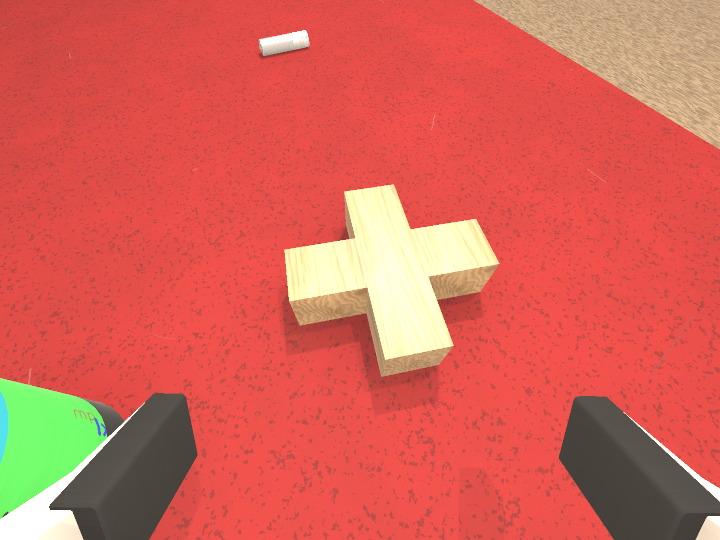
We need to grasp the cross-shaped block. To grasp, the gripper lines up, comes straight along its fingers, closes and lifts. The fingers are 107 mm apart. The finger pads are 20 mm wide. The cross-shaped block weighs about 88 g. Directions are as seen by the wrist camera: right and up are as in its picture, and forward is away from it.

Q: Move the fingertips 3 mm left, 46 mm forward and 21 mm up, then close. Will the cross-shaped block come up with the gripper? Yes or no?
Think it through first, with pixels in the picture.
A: Open fingertips: (242, 325) and (488, 326)
Their height above the table: 28 mm
Way in: clear.
The fingers overlap it by 11 mm from their tips.
Width at the pads: 29 mm
Once gripped, the pads press on it head-on.
Weight: about 88 g
Center of mass: (388, 272)
The pads can hold that.
Answer: Yes

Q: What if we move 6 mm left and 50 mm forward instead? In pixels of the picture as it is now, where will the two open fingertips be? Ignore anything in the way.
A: (239, 369) and (477, 371)

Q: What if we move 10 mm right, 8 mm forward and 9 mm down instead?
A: (237, 443) and (579, 446)

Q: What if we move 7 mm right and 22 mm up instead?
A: (217, 349) and (590, 352)

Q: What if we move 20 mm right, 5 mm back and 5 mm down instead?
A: (255, 451) and (650, 454)

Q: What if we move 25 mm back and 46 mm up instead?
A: (129, 265) and (648, 268)
